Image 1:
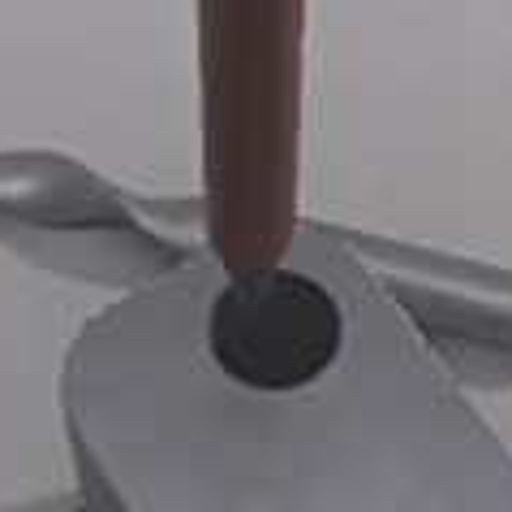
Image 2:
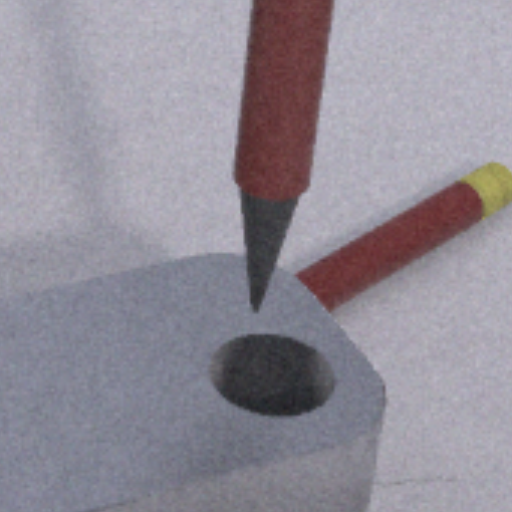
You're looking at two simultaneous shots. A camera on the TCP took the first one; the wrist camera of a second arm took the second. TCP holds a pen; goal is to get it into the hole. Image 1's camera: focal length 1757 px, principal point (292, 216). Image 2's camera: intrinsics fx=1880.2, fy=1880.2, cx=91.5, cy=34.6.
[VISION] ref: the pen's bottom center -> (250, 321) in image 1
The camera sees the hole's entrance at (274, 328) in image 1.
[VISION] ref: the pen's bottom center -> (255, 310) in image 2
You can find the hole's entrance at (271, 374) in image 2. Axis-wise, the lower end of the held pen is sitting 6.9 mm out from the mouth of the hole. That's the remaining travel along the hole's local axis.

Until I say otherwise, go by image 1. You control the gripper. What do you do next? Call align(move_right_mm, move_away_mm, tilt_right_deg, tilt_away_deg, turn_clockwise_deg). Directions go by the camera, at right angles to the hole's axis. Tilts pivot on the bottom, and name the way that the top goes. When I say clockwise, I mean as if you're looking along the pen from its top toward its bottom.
align(2.6, 2.9, 0, 0, 0)
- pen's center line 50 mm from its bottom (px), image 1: (250, 29)
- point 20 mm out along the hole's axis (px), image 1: (277, 234)
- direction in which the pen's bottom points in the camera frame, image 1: [-0.02, 0.52, 0.85]
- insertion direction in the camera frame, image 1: [-0.02, 0.52, 0.85]
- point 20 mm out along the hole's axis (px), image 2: (289, 236)
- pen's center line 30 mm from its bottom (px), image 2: (281, 93)
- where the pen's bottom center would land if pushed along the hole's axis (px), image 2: (249, 356)
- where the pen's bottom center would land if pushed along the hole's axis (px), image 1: (250, 352)

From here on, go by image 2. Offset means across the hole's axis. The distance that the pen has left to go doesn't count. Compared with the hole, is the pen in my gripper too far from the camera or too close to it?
It's too far from the camera.

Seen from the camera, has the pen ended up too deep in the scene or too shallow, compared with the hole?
Too deep
